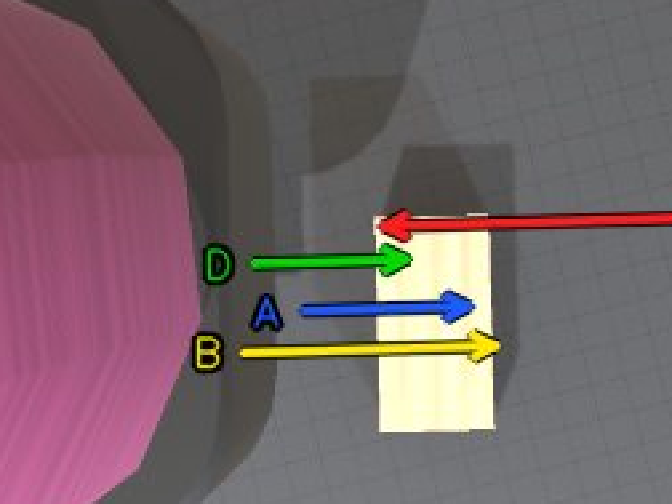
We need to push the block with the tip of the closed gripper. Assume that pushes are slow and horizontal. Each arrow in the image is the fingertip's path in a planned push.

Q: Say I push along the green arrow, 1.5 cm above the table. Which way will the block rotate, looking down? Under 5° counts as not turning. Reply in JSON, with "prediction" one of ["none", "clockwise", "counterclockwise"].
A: {"prediction": "clockwise"}
